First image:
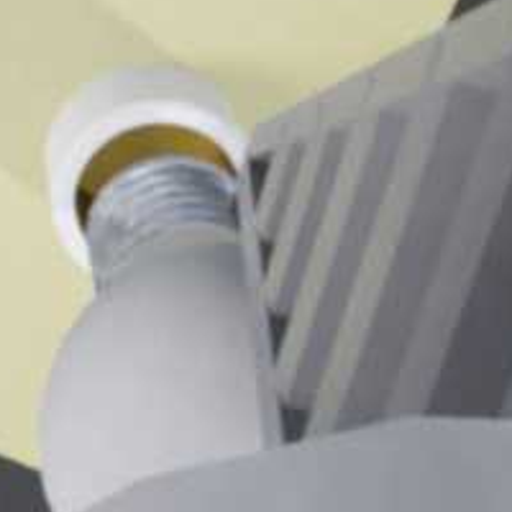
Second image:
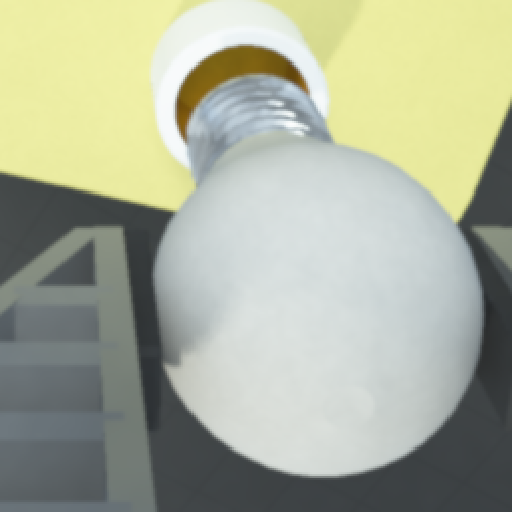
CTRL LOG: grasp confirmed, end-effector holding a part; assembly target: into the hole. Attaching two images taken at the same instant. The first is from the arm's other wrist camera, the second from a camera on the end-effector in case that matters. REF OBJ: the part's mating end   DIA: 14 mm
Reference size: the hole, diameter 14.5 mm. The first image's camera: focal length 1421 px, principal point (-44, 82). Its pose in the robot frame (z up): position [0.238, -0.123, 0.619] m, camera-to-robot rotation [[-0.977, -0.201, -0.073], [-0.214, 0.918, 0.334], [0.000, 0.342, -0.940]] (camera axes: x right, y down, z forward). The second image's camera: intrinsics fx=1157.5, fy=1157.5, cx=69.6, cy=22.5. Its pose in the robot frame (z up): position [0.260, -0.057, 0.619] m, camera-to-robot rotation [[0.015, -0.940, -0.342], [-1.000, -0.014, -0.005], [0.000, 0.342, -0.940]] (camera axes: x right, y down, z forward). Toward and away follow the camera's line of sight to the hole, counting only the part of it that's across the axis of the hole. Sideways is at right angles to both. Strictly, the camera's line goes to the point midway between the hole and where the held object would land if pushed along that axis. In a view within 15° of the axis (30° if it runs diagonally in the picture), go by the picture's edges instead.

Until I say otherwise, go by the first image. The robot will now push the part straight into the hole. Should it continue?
Yes. It's lined up and straight, so slide it straight in.
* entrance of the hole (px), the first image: (157, 200)
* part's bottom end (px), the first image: (169, 230)
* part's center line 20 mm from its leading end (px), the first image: (210, 358)
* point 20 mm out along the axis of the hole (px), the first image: (194, 315)
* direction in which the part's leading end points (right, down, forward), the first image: [0.00, -0.34, 0.94]
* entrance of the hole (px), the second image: (243, 108)
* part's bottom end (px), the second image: (254, 135)
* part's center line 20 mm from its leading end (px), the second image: (290, 238)
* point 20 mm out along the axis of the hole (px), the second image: (274, 201)
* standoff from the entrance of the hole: 6 mm
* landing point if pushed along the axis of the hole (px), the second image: (245, 109)
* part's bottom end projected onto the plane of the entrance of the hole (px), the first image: (158, 197)
